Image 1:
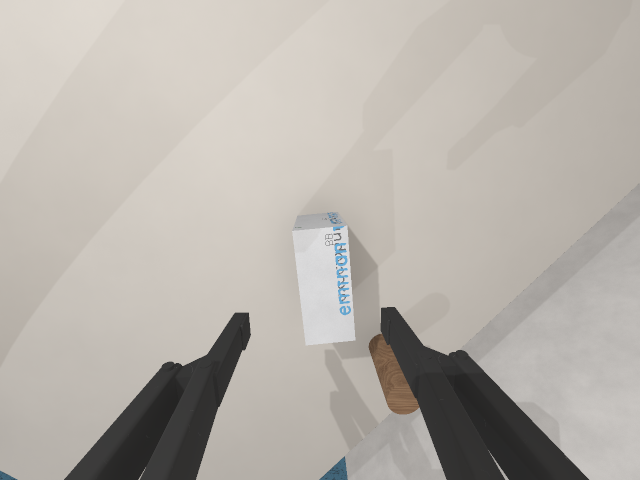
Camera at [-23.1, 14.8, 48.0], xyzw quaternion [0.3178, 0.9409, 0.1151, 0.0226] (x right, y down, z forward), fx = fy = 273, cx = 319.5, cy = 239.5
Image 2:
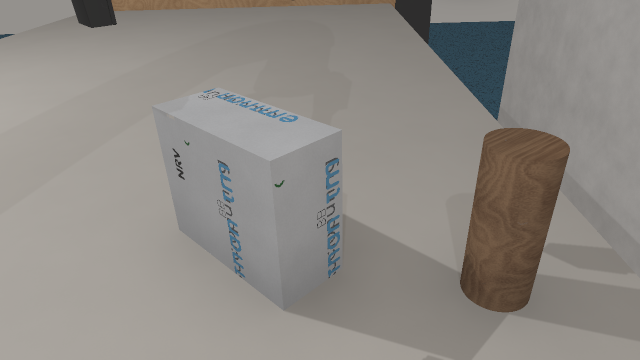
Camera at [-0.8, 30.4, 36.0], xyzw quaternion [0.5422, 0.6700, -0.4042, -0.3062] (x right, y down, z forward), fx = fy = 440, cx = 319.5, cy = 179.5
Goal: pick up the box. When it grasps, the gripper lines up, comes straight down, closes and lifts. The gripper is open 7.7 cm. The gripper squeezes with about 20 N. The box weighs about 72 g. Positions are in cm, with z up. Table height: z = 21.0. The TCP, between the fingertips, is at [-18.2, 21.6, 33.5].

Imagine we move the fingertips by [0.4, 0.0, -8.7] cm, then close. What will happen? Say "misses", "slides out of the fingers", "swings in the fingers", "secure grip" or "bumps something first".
secure grip

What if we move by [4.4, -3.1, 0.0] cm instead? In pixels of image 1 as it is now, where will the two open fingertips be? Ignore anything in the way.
[156, 328] and [289, 323]

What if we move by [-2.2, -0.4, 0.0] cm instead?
[275, 298] and [408, 293]

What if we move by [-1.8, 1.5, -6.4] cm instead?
[296, 283] and [390, 280]

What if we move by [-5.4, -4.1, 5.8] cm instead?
[256, 236] and [488, 229]

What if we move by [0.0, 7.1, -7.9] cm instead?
[319, 332] and [402, 329]

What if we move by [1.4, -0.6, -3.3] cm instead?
[240, 303] and [348, 299]

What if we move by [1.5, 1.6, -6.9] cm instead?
[266, 303] and [356, 300]

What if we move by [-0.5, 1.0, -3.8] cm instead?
[276, 301] and [381, 298]
